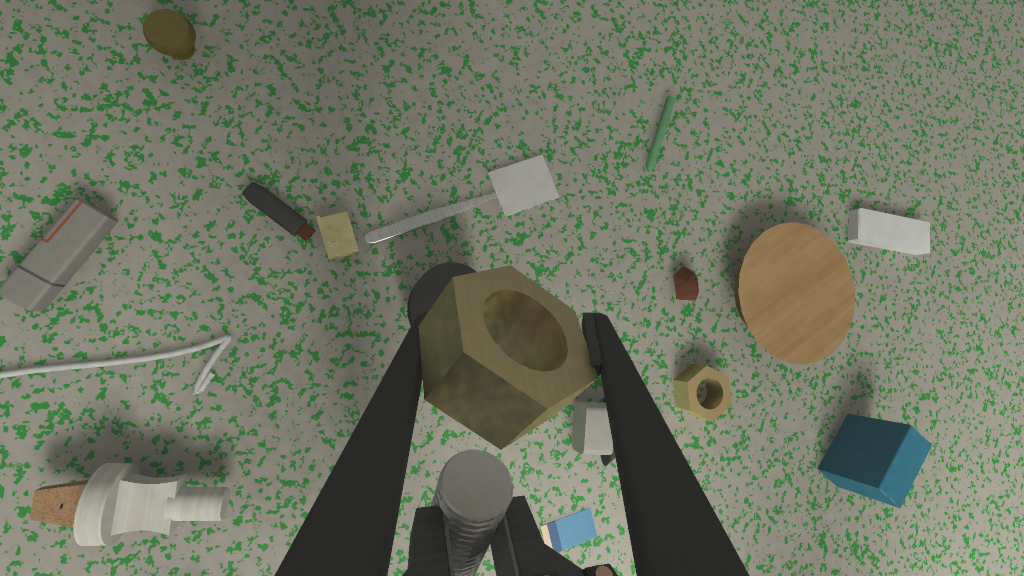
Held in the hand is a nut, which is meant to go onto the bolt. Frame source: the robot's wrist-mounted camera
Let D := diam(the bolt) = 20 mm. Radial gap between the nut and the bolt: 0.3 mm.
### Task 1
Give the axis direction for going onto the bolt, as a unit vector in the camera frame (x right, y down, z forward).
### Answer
[-0.23, 0.74, 0.63]

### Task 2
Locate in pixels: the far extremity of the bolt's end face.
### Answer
[486, 452]

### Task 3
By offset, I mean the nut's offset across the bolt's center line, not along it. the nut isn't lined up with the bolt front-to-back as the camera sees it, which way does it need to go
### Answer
forward, toward the camera

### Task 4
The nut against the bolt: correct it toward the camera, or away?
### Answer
toward the camera

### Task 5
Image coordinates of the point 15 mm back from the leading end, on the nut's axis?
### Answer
[521, 334]

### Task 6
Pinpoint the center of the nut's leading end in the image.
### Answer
[486, 372]

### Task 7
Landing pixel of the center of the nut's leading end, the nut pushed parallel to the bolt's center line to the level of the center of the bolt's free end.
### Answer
[461, 452]

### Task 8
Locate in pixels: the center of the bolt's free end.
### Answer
[477, 481]

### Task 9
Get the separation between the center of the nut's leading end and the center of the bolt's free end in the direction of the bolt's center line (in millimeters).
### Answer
33.8 mm

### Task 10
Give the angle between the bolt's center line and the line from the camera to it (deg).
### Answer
29.7°

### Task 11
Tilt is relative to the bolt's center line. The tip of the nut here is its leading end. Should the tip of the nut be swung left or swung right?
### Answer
It should be swung right.

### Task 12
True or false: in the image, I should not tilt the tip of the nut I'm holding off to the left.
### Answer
True
